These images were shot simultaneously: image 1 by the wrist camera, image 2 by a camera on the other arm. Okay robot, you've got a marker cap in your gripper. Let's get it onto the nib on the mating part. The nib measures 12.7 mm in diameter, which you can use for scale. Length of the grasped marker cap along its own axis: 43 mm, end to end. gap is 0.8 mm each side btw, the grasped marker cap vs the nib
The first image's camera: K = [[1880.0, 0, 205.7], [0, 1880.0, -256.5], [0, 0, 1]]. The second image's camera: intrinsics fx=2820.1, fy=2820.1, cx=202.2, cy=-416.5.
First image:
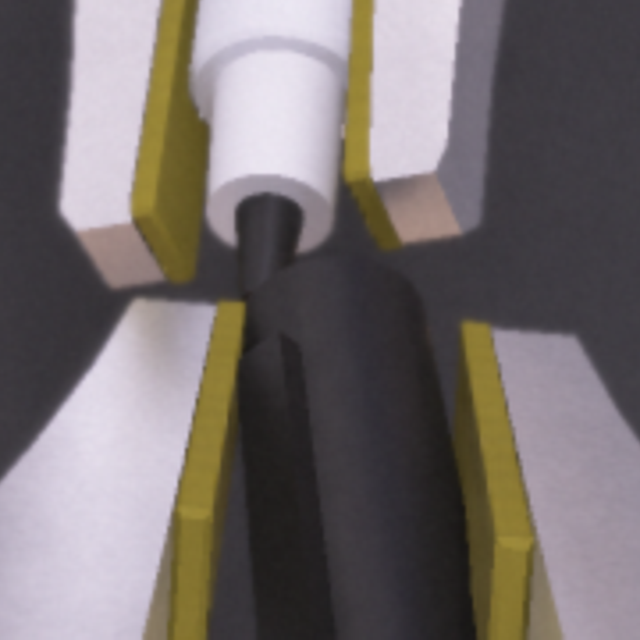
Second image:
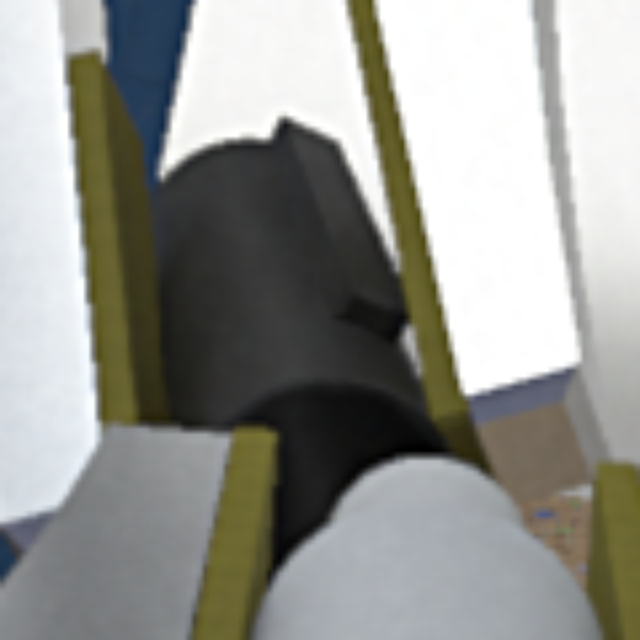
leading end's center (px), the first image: (331, 323)
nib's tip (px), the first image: (261, 304)
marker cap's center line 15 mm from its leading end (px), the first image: (352, 469)
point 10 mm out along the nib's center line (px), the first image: (252, 406)
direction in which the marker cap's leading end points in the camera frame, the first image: [-0.05, -0.49, 0.87]
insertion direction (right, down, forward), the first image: [0.10, -0.60, 0.79]
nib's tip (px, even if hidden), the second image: (428, 497)
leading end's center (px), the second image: (328, 505)
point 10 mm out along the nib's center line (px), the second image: (428, 438)
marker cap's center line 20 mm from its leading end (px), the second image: (284, 367)
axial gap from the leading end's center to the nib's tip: 2 mm
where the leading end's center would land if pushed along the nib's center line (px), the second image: (327, 516)
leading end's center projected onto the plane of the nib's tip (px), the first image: (332, 306)

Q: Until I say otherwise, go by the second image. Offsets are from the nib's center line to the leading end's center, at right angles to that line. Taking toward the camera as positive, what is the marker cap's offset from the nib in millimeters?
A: -2 mm

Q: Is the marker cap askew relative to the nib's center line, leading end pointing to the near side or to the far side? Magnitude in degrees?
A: 5° to the far side

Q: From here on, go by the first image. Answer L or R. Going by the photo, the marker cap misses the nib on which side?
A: R

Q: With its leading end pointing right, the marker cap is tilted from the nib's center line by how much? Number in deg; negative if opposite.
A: -8

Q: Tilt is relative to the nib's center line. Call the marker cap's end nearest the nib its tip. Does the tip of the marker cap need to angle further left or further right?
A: Further right
